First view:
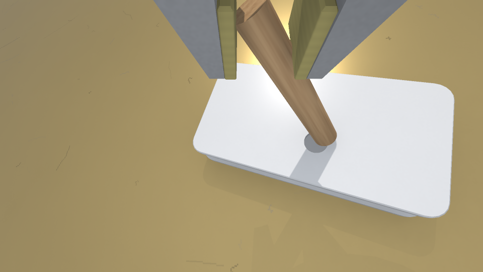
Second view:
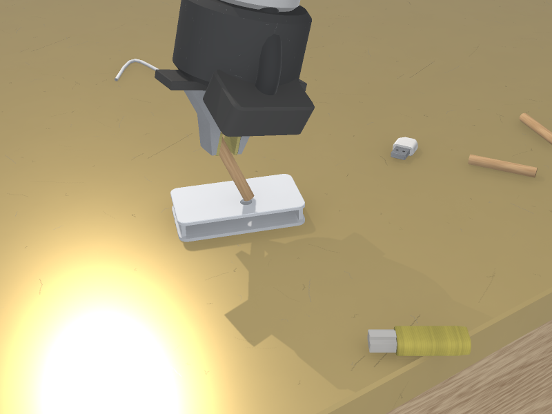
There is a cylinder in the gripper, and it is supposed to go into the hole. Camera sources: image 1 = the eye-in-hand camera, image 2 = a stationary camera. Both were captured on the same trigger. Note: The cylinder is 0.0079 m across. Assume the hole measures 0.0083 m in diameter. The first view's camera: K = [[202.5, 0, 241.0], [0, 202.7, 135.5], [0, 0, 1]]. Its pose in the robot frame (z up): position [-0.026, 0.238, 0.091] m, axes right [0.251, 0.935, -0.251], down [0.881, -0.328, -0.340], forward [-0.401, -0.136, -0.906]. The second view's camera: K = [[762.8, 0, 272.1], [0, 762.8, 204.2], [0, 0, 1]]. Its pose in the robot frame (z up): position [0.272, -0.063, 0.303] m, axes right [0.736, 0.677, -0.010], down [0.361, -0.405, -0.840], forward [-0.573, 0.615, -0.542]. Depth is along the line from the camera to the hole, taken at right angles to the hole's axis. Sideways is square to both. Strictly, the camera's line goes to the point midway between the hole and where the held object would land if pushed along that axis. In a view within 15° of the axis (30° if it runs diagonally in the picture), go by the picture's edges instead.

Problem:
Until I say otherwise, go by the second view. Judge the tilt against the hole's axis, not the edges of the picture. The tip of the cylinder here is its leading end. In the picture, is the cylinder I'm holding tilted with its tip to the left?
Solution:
No
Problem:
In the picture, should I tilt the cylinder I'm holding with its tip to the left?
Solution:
Yes
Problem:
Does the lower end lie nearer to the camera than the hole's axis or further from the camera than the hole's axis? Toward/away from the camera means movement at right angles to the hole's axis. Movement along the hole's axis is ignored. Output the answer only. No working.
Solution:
further
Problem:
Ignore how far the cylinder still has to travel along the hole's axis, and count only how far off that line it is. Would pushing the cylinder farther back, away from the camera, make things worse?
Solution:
Yes
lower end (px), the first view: (325, 136)
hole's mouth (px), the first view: (315, 142)
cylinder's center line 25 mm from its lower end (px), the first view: (299, 94)
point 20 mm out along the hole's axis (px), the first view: (321, 119)
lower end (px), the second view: (248, 197)
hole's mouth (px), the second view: (246, 201)
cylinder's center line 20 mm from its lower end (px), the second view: (236, 175)
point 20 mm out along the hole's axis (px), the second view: (245, 177)
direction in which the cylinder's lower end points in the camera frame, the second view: [0.40, 0.76, 0.51]
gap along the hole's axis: 1.7 mm
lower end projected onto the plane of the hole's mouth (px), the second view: (249, 199)
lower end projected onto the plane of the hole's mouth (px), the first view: (324, 137)
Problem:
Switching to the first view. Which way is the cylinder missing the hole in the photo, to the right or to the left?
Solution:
It's missing it to the right.
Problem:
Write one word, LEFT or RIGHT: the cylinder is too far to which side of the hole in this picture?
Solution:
RIGHT
